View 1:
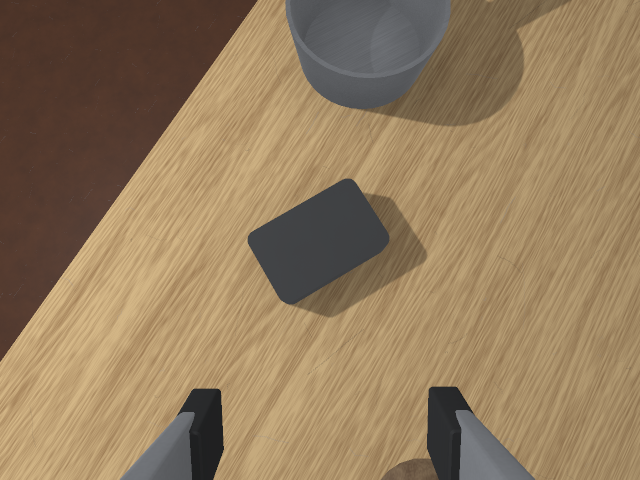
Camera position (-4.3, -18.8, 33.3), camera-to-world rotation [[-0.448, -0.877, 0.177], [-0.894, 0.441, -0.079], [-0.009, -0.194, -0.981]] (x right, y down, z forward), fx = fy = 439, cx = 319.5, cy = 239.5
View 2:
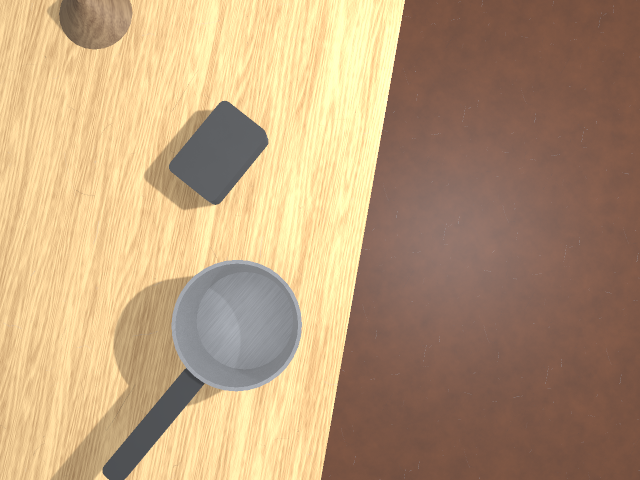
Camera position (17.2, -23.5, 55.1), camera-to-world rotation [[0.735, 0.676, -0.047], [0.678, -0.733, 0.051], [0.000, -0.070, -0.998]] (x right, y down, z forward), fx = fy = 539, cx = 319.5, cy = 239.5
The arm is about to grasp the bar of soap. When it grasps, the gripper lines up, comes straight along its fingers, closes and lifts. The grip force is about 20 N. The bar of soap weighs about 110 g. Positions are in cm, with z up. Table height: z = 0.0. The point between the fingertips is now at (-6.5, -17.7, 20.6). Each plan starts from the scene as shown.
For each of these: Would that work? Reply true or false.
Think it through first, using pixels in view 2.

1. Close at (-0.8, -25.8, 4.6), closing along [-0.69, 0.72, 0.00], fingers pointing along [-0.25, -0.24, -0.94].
Open fingertips: (164, 136) and (164, 195)
Their height above the table: 4.6 cm
Way in: clear.
Between the pads: nothing. They close 1.8 cm short of it.
Answer: false

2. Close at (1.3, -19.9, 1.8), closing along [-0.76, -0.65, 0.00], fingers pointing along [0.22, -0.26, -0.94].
Open fingertips: (200, 142) and (255, 144)
Their height above the table: 1.8 cm
Way in: a finger hits the bar of soap at (256, 129).
Answer: false
